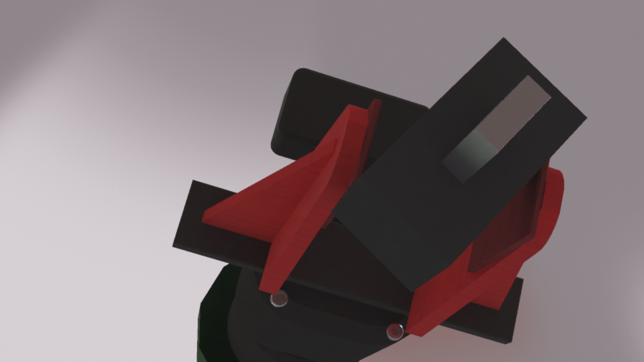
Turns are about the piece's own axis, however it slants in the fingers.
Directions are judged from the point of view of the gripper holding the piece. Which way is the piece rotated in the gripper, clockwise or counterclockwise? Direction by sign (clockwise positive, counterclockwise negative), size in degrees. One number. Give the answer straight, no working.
-29

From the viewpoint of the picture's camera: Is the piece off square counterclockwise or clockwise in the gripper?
clockwise

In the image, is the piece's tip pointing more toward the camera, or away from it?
toward

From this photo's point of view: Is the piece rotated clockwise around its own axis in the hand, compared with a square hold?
yes
